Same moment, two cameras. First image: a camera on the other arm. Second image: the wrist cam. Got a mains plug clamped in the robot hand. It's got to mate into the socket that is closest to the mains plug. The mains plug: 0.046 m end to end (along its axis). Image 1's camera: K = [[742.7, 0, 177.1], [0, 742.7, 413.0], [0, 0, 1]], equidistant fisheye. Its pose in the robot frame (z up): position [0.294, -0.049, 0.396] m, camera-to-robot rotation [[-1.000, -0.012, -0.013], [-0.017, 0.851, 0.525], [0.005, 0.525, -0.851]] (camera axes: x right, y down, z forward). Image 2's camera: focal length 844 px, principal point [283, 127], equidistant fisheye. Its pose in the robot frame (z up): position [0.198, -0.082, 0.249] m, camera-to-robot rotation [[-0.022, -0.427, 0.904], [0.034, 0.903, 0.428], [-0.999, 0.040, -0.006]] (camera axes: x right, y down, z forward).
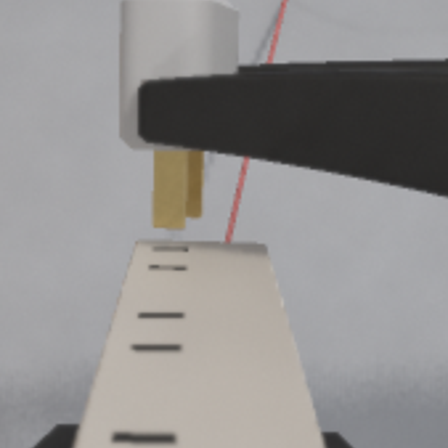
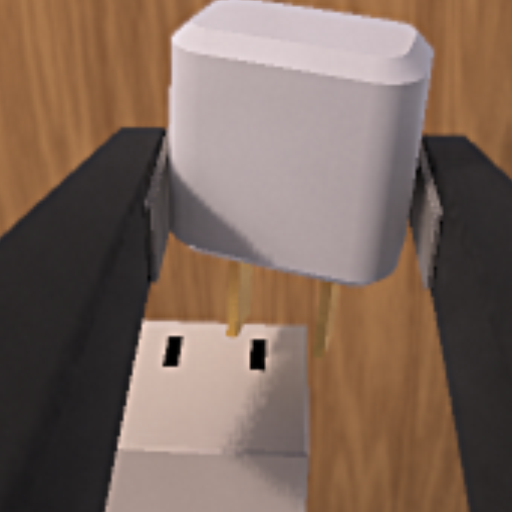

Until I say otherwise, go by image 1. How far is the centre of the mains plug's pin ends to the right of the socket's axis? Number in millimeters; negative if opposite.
1.7
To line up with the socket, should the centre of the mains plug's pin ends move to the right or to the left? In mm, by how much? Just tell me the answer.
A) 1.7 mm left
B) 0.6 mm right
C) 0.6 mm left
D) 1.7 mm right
A
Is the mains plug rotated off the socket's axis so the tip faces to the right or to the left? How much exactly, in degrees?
0°
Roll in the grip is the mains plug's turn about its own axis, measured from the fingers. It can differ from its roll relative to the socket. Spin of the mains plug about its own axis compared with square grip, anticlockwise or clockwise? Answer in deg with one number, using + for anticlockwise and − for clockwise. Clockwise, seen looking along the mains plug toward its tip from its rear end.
-15
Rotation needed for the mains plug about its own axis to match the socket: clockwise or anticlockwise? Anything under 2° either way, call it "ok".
Anticlockwise
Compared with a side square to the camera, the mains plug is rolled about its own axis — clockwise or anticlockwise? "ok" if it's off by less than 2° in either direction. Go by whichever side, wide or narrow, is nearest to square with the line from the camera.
Clockwise
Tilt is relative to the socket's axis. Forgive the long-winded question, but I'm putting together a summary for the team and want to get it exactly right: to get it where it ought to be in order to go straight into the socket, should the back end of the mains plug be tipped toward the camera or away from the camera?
Toward
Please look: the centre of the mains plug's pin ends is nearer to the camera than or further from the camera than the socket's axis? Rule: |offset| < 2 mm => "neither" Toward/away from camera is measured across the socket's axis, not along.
Further
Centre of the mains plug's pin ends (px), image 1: [178, 222]
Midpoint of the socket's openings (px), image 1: [169, 258]
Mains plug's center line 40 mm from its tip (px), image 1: [182, 27]
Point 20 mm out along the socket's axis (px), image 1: [170, 156]
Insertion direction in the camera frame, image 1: [-0.02, 0.88, 0.48]
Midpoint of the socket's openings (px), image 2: [215, 353]
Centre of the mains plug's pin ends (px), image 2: [280, 336]
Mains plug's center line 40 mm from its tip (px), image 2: [301, 75]
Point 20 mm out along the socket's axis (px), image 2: [212, 240]
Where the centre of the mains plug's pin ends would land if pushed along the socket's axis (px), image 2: [279, 361]
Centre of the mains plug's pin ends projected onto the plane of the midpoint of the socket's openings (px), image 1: [178, 245]
